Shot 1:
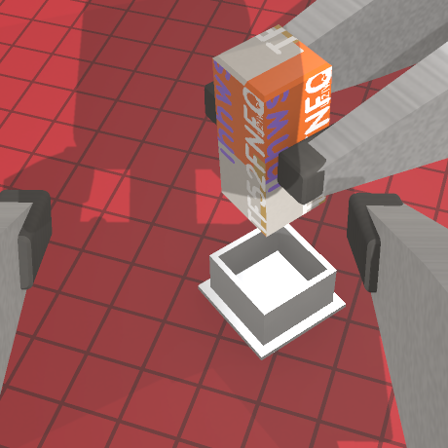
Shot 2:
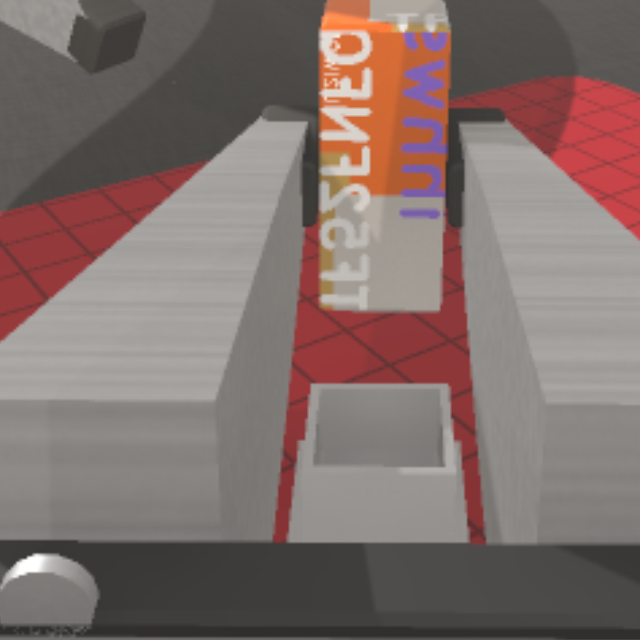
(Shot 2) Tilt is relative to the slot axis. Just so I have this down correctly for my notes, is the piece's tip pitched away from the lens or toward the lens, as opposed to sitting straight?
Toward

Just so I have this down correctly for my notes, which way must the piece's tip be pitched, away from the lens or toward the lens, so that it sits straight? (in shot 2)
Away

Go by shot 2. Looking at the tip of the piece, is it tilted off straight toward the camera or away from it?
Toward
